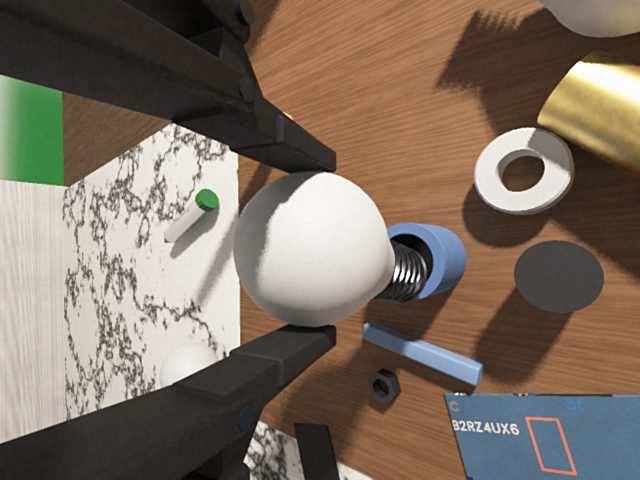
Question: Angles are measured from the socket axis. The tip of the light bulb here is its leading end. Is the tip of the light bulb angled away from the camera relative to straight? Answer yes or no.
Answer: no

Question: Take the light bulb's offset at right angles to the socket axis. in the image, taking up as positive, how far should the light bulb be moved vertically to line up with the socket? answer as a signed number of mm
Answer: +6.0 mm

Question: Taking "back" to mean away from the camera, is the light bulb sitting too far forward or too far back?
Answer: too far forward

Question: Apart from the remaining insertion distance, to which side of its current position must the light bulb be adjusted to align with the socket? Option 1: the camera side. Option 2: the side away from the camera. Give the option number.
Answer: 2

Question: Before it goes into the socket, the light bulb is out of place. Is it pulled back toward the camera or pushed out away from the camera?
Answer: Pulled back

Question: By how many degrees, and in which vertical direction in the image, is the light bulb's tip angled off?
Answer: 14° down

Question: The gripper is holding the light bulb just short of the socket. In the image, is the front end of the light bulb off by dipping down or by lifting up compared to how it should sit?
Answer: down

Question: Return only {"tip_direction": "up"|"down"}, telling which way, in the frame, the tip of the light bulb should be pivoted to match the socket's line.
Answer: {"tip_direction": "up"}
